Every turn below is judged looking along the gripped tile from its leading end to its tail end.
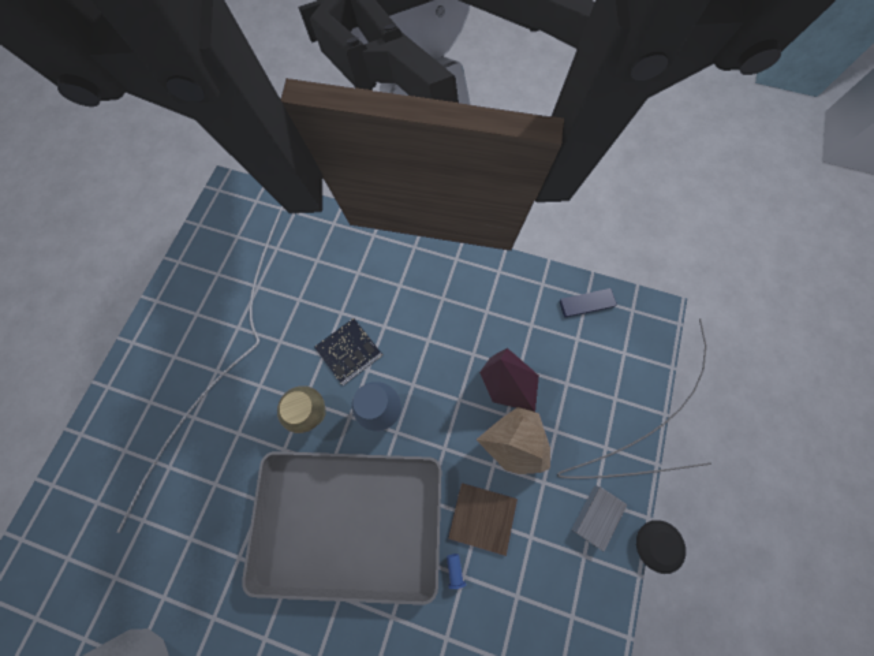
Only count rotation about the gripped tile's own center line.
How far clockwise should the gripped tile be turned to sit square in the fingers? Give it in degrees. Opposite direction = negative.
12

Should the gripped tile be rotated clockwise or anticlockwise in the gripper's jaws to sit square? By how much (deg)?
clockwise, 12 deg

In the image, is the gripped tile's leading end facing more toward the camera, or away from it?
away
